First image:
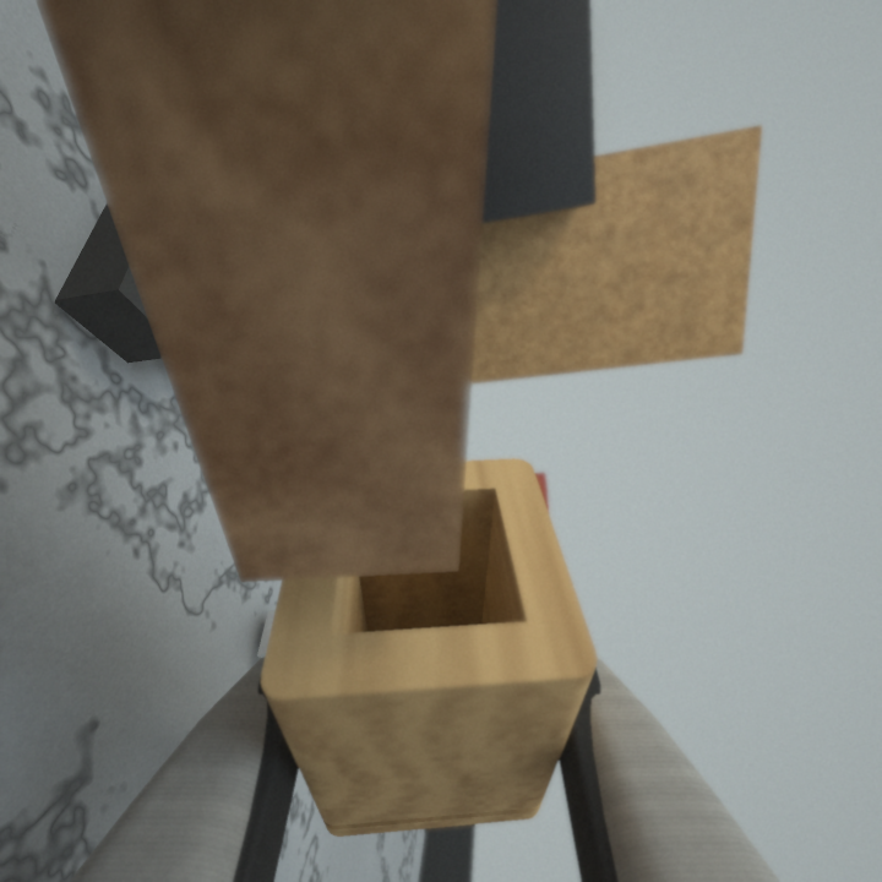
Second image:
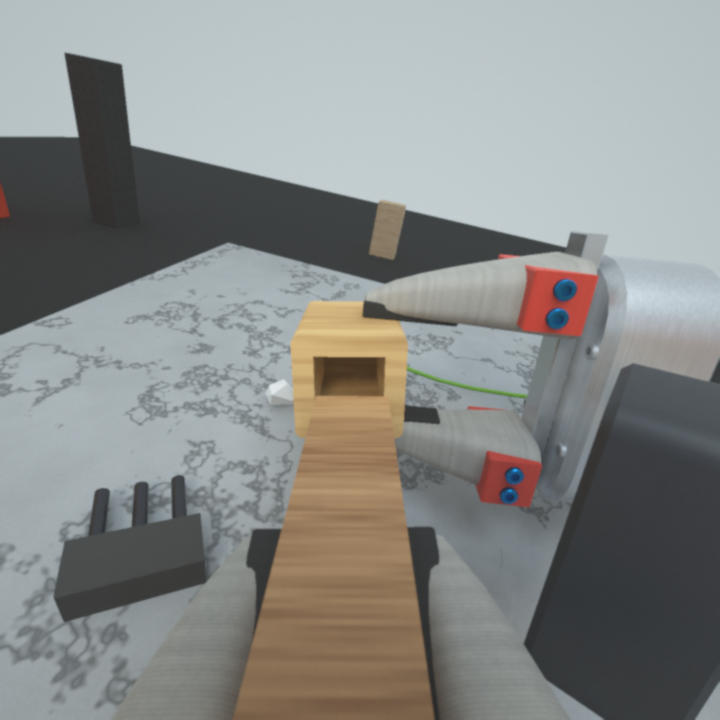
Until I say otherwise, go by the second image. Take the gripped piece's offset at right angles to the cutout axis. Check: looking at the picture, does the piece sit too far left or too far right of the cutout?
Too far right
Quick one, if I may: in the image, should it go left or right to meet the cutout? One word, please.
left
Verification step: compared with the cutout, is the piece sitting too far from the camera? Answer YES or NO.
YES
